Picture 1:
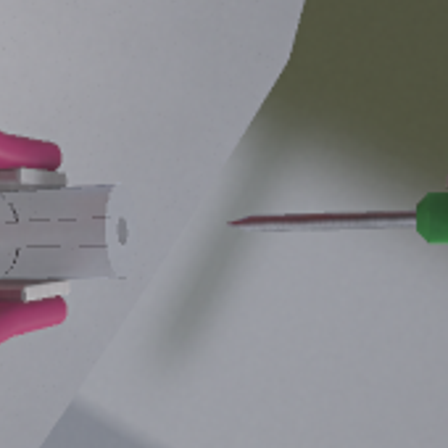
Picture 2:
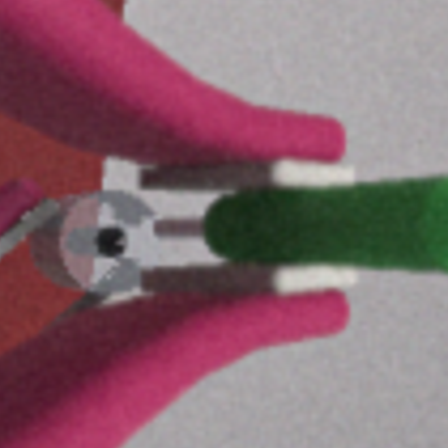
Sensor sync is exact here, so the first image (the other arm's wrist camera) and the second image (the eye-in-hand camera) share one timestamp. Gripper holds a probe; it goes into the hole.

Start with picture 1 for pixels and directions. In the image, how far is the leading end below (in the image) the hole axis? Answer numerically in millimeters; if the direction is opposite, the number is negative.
-0.5
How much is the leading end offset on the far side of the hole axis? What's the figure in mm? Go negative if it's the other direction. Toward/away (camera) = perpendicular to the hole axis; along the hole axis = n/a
2.3
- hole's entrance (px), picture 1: (122, 231)
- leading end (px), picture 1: (226, 224)
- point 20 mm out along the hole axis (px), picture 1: (243, 227)
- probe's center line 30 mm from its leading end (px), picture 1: (416, 218)
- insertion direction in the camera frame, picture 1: [-0.89, 0.02, 0.45]
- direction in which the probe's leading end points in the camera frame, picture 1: [-0.89, 0.02, 0.45]
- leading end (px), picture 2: (153, 229)
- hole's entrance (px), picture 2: (112, 242)
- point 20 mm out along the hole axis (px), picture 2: (149, 242)
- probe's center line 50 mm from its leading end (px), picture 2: (297, 226)
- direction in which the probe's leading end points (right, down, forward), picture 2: [-0.38, -0.04, 0.93]
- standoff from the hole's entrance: 16.8 mm
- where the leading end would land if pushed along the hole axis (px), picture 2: (121, 229)
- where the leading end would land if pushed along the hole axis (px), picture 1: (127, 227)
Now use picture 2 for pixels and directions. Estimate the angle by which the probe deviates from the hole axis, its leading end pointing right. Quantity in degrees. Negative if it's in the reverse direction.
0
